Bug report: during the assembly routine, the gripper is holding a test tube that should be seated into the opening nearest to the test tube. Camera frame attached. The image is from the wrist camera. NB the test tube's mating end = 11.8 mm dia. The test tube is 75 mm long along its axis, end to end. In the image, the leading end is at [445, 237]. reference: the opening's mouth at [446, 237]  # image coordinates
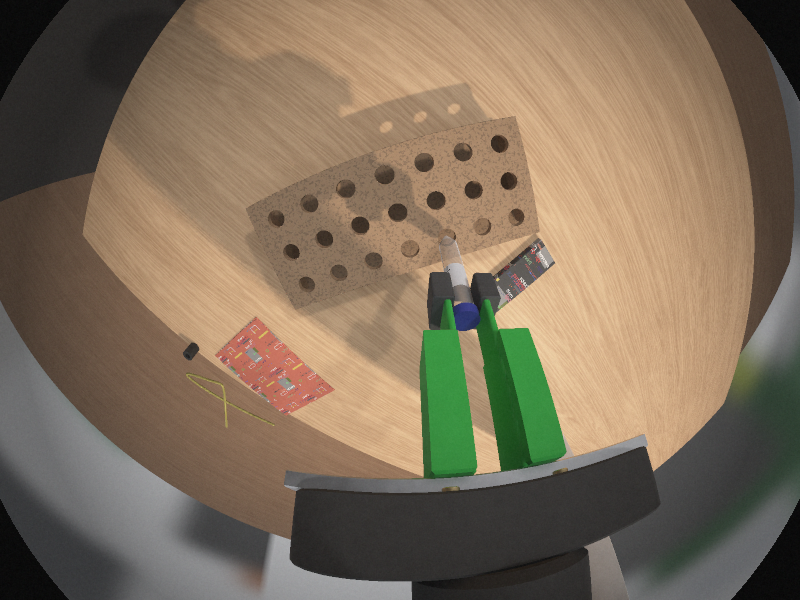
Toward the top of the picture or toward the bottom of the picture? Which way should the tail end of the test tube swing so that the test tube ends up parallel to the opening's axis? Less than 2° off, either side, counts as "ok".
up
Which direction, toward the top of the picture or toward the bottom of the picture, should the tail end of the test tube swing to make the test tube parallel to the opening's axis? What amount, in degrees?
17° up
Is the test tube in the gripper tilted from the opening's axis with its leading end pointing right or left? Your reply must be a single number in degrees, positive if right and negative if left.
2
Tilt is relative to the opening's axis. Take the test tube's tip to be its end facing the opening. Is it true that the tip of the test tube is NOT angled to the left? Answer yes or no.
yes
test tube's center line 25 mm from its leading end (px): [451, 259]
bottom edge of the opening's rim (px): [446, 246]
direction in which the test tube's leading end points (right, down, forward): [0.00, -0.69, 0.72]
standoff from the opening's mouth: 2 mm
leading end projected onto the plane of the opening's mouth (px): [445, 236]
